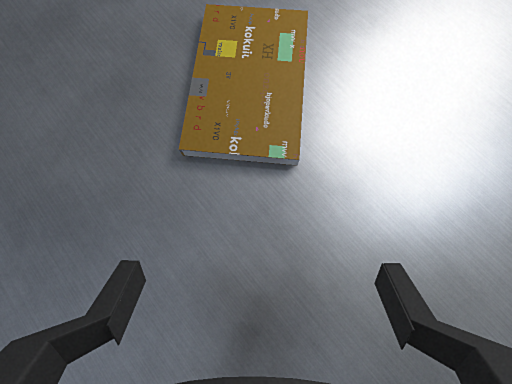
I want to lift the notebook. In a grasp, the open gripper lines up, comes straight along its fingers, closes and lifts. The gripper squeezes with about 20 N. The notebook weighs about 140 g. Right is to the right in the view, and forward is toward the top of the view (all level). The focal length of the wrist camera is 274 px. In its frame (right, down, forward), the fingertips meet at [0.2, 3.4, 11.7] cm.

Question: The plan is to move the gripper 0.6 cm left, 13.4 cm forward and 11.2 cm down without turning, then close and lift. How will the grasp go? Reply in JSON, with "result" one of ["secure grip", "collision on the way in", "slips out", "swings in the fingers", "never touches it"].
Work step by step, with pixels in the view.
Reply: Open fingertips: [199, 124] and [305, 124]
Their height above the table: -2.7 cm
Way in: a finger hits the notebook at [185, 149].
Answer: {"result": "collision on the way in"}

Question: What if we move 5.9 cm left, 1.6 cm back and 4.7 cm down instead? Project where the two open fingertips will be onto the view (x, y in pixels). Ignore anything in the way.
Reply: [71, 298] and [243, 301]

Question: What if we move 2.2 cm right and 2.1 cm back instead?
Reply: [192, 324] and [440, 327]

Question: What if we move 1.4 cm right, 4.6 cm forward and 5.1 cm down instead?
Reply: [204, 196] and [358, 197]

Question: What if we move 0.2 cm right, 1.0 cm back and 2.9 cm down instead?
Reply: [166, 289] and [359, 292]

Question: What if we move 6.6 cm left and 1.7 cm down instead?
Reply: [22, 270] and [226, 273]

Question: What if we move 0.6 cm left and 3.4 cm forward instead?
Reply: [138, 194] and [355, 196]

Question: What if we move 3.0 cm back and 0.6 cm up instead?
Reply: [127, 352] and [394, 356]
